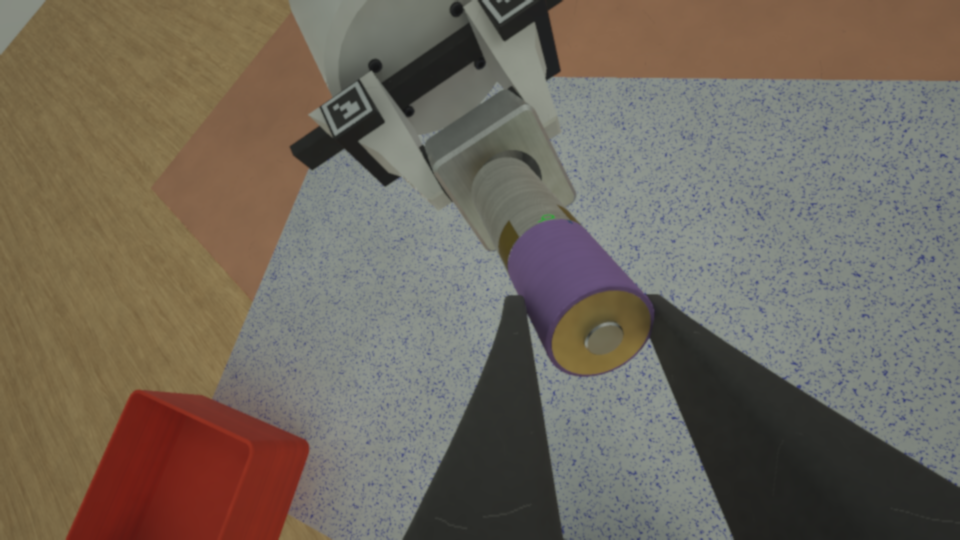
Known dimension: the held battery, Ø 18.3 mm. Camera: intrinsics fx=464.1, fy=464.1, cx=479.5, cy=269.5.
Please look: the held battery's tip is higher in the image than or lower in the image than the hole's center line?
higher
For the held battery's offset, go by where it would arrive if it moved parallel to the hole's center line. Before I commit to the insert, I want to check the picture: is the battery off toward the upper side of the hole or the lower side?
It's off toward the upper side in the picture.
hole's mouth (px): (509, 183)
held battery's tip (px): (503, 189)
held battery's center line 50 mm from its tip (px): (568, 284)
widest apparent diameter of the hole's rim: 68 px
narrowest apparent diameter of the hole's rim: 61 px
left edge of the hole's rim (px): (476, 185)
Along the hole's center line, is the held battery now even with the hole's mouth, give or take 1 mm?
no
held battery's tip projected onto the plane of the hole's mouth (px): (496, 179)
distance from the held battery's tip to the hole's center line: 4.3 mm
